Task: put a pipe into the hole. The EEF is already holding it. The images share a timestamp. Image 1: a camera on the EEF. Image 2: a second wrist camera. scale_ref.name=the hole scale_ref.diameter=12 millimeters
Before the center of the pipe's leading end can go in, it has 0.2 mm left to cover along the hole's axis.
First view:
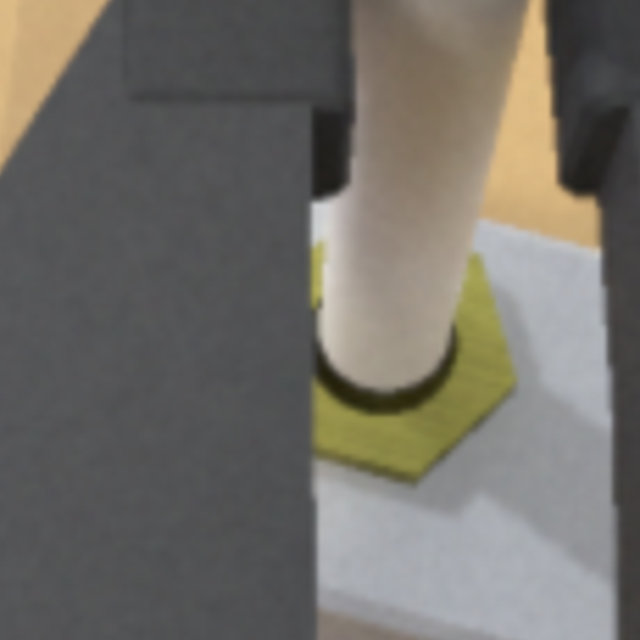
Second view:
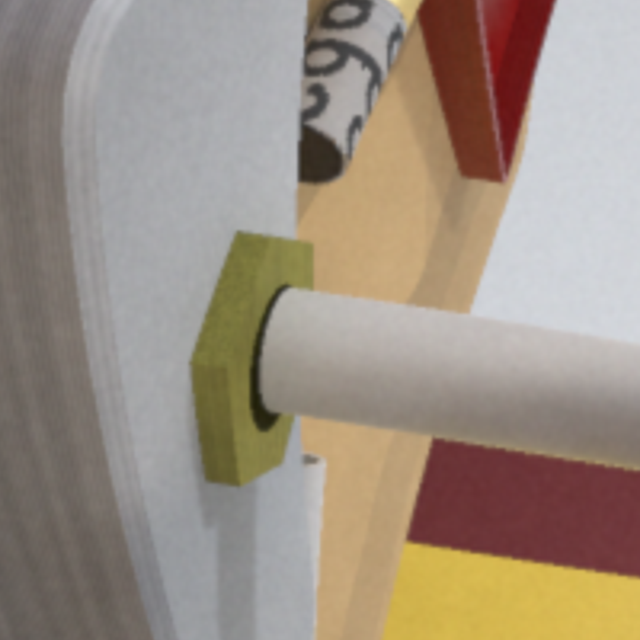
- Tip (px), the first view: (384, 328)
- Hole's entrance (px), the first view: (381, 342)
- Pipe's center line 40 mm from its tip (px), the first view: (423, 73)
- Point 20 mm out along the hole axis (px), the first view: (398, 236)
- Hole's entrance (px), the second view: (275, 358)
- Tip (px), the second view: (281, 349)
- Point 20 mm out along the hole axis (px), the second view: (512, 395)
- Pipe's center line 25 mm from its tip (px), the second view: (577, 396)
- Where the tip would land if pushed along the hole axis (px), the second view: (280, 349)
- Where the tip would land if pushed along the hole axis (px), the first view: (384, 329)

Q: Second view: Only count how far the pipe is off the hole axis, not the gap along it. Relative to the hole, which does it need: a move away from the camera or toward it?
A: toward

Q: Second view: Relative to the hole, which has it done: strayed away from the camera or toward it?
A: away

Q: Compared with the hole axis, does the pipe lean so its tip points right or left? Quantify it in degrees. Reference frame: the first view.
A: 0 degrees
